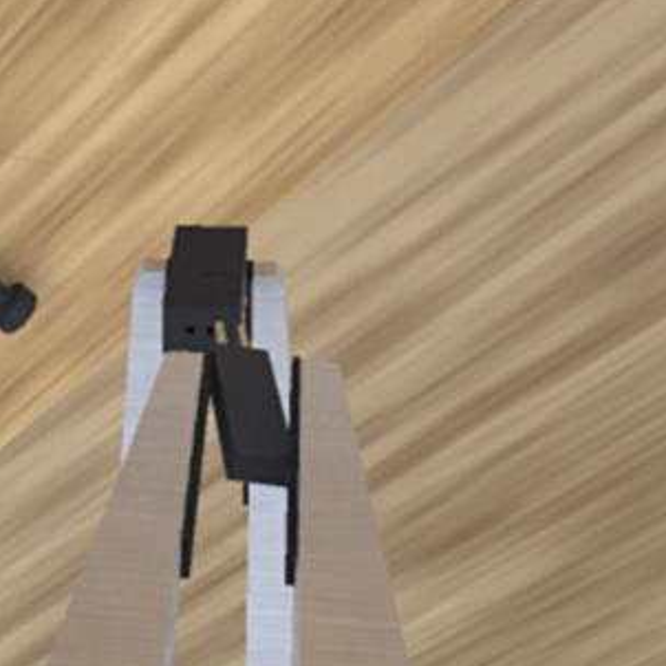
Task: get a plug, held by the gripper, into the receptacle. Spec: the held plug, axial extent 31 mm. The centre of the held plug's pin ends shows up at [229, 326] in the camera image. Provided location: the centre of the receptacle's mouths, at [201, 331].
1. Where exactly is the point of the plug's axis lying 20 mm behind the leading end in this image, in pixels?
[249, 415]

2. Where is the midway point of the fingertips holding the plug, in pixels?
[251, 372]

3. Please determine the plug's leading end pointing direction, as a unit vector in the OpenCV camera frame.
[-0.09, -0.47, 0.88]

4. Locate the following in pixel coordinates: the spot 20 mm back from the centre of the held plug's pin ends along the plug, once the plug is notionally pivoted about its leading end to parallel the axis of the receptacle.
[220, 414]

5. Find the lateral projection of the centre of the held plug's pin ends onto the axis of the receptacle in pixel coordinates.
[195, 373]

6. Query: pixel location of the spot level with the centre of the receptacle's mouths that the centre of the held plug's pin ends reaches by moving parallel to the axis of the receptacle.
[233, 285]

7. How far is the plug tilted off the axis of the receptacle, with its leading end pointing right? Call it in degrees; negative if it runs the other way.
-8

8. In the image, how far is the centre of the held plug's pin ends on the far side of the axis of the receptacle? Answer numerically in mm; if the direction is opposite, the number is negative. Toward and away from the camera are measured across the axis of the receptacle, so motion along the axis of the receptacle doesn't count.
-6.3

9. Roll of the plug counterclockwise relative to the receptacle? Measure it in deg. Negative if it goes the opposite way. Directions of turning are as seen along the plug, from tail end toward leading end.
-12

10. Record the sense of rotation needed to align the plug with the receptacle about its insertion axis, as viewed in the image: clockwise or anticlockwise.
anticlockwise
